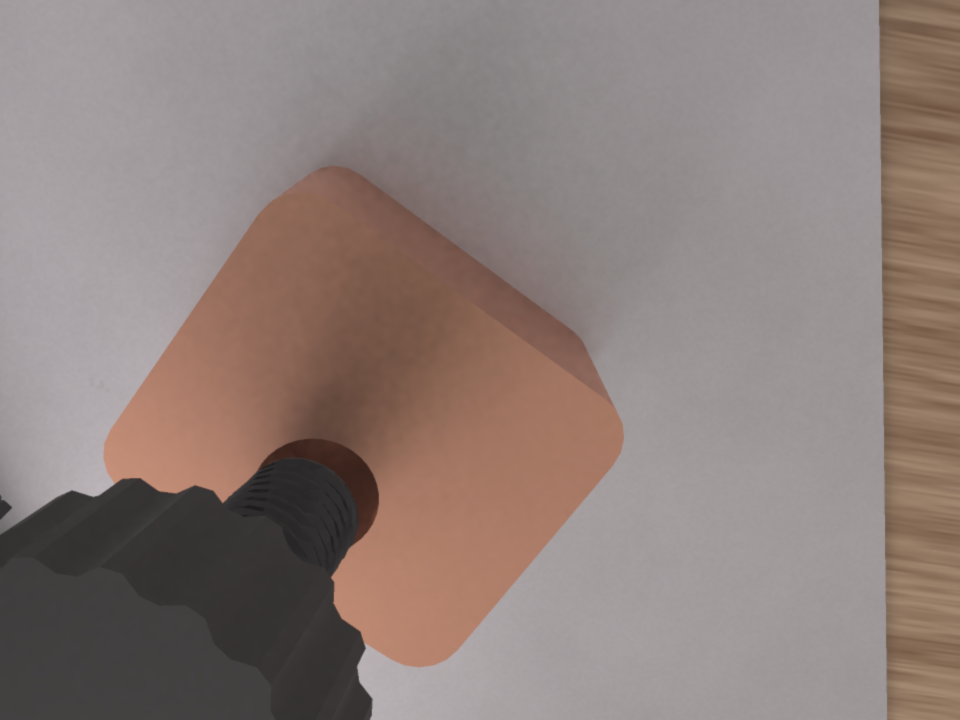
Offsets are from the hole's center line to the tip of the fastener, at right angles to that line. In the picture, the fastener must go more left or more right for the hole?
More right
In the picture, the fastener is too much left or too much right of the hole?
Too much left
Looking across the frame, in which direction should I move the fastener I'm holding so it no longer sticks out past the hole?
To the right.
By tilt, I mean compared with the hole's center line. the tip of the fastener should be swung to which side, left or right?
left
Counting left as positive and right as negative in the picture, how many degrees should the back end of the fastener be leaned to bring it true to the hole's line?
-10°
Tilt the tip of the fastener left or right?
Left
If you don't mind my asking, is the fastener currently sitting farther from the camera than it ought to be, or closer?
closer
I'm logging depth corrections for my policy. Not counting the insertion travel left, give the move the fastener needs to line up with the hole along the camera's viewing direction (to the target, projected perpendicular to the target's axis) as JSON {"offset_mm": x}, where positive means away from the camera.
{"offset_mm": 1}
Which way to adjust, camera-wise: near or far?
Far.
